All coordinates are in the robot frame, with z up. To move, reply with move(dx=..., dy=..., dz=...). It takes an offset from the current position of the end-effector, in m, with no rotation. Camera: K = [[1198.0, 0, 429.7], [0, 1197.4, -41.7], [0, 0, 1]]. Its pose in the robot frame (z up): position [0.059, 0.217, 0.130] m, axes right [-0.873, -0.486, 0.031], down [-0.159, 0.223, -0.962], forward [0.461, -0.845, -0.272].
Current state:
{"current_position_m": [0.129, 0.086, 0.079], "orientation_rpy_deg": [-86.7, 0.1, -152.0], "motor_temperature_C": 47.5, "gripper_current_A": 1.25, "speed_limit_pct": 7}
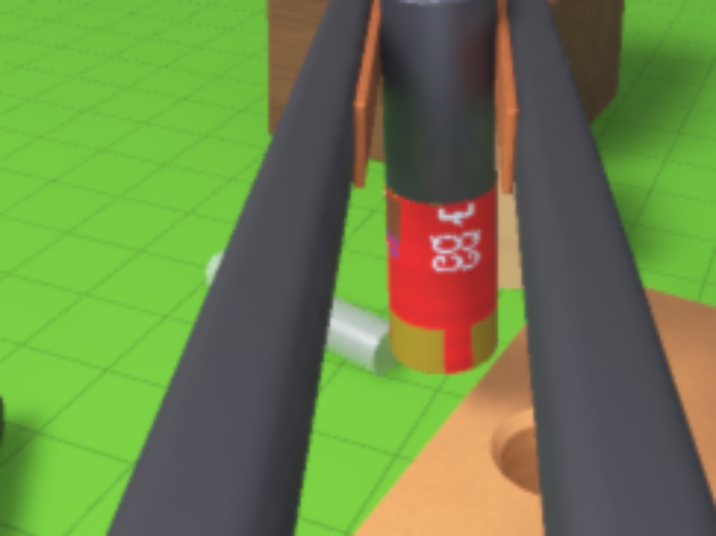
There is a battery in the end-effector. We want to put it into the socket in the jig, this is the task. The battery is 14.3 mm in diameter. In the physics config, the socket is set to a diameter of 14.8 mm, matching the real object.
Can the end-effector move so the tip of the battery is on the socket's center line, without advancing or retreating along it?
move(dx=-0.018, dy=0.001, dz=0.000)
